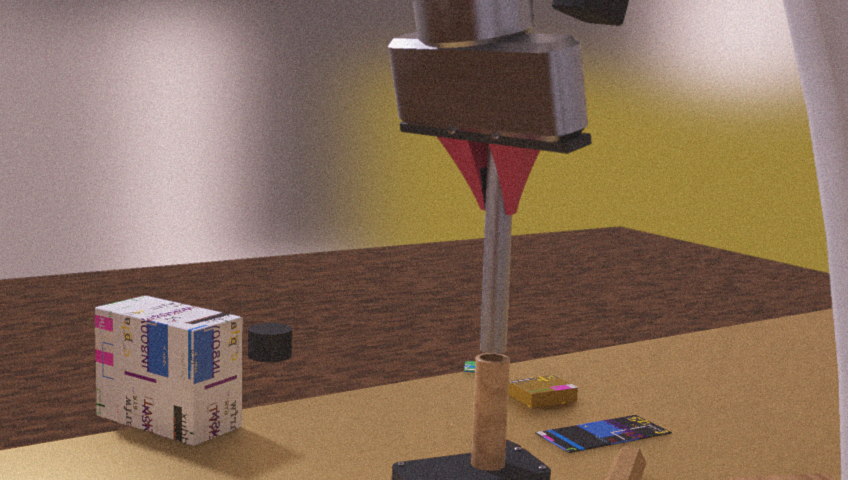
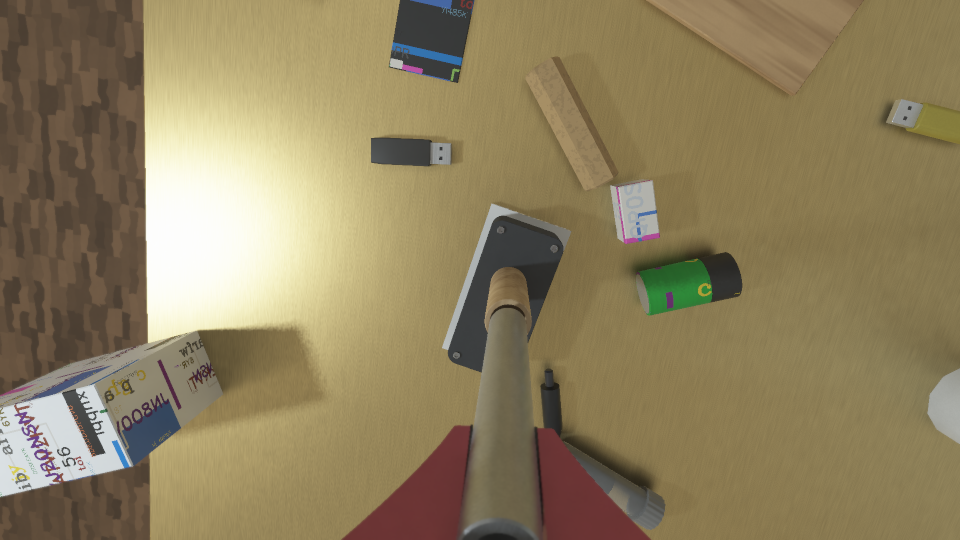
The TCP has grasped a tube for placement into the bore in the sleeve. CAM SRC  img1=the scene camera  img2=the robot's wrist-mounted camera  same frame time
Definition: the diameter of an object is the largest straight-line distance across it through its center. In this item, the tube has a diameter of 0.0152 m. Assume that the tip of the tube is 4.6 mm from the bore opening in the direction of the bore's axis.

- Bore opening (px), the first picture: [492, 357]
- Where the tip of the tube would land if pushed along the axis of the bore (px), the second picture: [507, 321]
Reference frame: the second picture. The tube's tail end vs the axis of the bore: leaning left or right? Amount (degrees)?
0 deg
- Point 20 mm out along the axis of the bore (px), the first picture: [494, 323]
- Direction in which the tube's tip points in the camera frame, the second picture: [0.07, -0.21, 0.97]
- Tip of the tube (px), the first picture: [493, 349]
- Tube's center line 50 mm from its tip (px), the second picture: [505, 378]
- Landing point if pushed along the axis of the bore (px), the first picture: [492, 357]
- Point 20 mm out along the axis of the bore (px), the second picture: [507, 338]
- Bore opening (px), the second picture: [508, 321]
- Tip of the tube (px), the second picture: [507, 325]
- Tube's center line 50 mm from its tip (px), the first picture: [496, 264]
